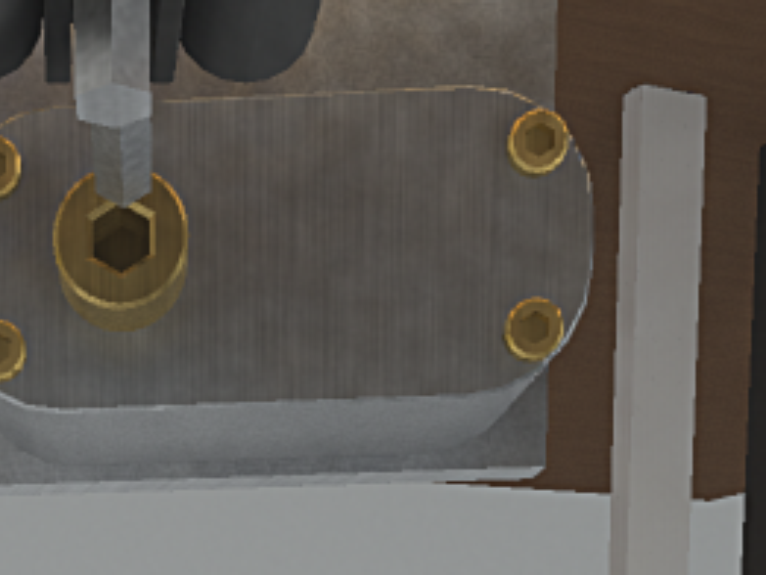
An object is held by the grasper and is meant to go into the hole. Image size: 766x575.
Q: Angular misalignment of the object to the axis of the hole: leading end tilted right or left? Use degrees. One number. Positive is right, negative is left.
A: -0.4
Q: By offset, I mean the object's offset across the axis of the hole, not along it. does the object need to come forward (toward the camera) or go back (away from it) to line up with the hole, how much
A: forward, 2.4 mm
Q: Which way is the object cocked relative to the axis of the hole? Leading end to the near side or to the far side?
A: near side
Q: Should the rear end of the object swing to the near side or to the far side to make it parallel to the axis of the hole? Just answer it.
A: near side
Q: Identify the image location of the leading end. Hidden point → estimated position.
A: (123, 177)
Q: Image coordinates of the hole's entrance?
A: (120, 235)
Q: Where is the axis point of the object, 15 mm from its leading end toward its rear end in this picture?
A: (118, 78)
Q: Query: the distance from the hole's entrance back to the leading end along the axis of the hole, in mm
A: 6.3 mm
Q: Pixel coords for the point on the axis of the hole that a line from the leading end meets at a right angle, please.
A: (118, 209)
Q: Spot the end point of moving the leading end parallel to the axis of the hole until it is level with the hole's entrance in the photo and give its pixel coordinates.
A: (125, 205)
